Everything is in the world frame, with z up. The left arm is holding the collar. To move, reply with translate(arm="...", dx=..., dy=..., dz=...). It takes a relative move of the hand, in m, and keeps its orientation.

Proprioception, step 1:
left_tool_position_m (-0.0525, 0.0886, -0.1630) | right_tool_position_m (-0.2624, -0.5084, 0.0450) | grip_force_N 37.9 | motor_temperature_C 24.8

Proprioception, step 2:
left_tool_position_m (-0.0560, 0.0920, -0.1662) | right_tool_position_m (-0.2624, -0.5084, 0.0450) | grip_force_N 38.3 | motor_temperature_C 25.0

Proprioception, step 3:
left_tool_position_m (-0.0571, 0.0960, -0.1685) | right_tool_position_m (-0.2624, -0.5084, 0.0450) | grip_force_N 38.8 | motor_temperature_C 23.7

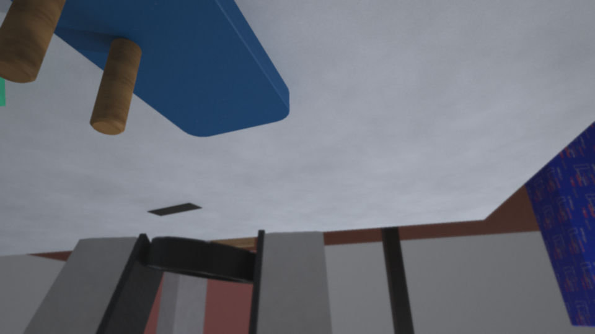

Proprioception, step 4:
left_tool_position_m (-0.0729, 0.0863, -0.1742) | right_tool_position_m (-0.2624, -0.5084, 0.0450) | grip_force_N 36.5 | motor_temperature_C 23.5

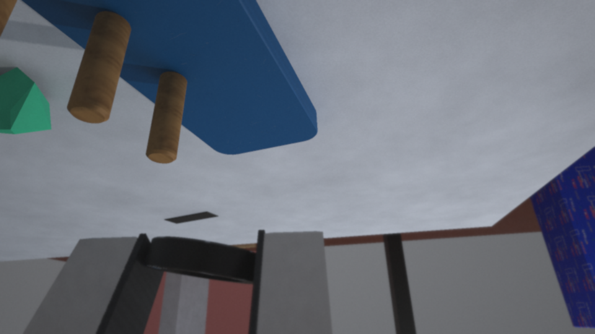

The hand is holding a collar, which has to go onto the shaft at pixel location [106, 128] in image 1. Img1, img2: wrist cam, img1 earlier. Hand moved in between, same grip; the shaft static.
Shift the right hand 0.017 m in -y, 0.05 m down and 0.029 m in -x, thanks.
translate(arm="right", dx=-0.0290, dy=-0.0170, dz=-0.0500)
